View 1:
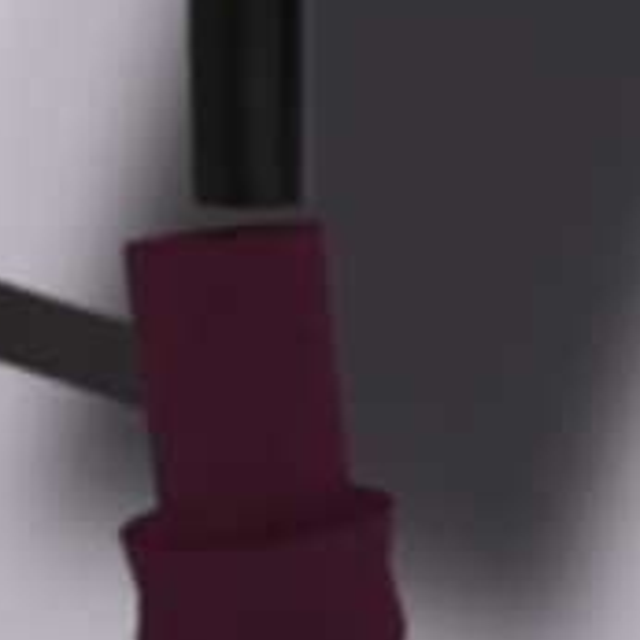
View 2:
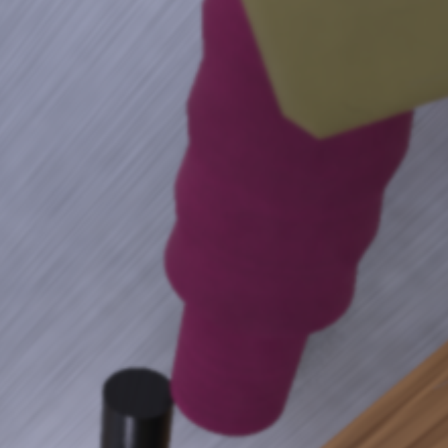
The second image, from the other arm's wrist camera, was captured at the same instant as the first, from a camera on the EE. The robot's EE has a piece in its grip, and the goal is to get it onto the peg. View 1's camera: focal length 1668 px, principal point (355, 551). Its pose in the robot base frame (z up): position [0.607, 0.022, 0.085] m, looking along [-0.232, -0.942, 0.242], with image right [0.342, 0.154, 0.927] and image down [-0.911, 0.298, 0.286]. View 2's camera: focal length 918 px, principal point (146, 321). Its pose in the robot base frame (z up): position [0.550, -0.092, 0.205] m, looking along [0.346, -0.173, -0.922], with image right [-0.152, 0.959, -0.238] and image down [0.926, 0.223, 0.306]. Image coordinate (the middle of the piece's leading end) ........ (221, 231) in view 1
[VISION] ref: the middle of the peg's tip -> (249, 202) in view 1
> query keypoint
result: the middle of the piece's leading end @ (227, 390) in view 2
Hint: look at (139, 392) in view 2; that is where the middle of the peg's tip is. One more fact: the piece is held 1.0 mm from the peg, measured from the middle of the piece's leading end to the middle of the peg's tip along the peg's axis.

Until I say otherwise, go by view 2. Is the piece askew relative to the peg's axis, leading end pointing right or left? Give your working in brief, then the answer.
Leading end at (227, 390)
30 mm back along its center line: (275, 206)
If it were straight, that would be at (262, 185)
The difference has a component of 14.1 px right
At about 9.66 px/mm, that's 14.1 / 9.66 = 1.5 mm
Its back end leans asin(1.5 / 30) = 3° that way, so its leading end points left
=> Left
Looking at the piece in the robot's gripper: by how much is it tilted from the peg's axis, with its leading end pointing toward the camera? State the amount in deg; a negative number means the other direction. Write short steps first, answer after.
If it were straight, the piece would be seen about 47° from end-on
It's seen about 41° from end-on
Its back end leans 47 - 41 = 6° toward the camera, so its leading end points away from the camera
=> -6
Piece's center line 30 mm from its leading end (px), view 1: (269, 623)
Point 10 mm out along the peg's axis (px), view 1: (250, 328)
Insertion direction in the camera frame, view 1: [0.01, -0.95, -0.30]
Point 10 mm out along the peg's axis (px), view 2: (144, 331)
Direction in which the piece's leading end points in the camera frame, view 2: [-0.10, 0.69, 0.72]
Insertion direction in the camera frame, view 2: [-0.06, 0.77, 0.64]
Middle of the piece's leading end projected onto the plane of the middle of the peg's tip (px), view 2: (226, 396)
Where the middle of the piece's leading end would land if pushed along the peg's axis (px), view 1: (221, 217)
